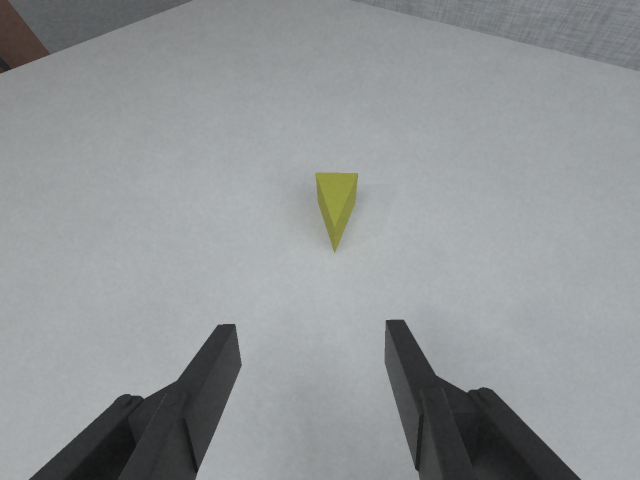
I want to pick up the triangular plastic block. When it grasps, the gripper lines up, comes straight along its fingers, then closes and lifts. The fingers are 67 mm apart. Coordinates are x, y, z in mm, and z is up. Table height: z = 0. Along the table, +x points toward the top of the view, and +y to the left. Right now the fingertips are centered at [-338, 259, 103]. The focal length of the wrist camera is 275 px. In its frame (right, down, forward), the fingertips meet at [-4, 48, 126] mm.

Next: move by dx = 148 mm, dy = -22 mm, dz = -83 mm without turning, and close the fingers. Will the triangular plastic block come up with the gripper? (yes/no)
yes
